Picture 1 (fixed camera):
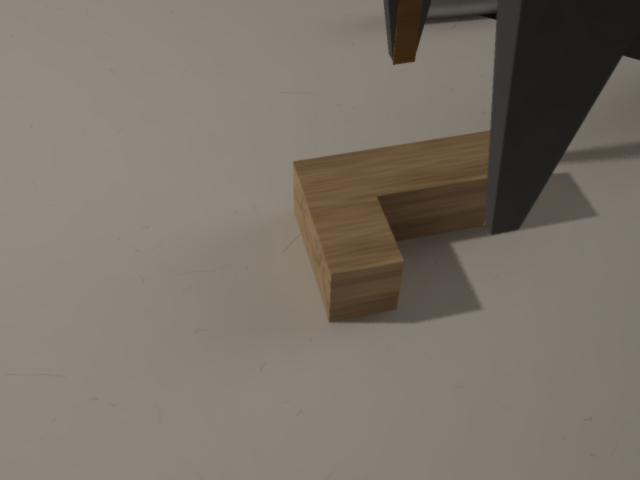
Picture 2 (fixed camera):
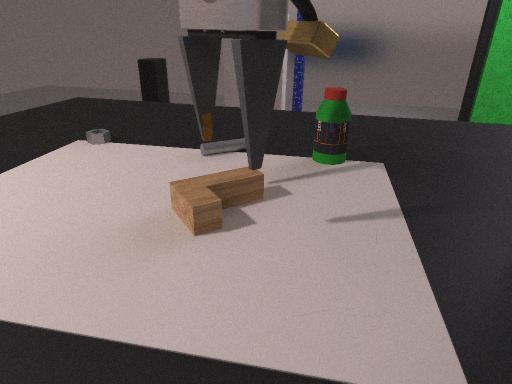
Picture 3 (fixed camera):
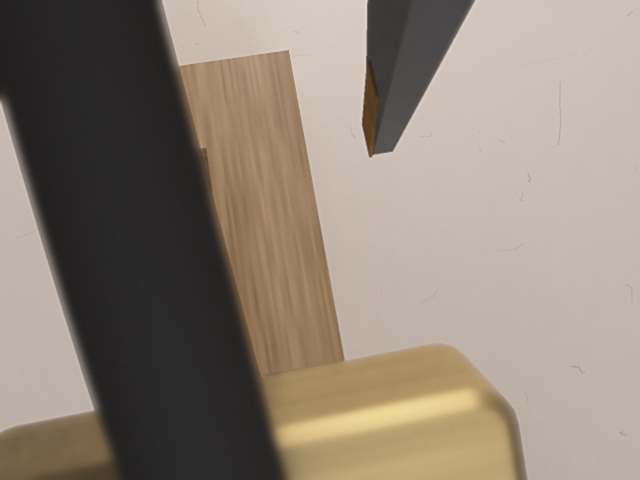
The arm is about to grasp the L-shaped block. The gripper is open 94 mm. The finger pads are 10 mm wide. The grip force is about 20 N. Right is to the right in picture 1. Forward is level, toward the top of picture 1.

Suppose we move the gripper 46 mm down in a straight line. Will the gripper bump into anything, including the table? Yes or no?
No
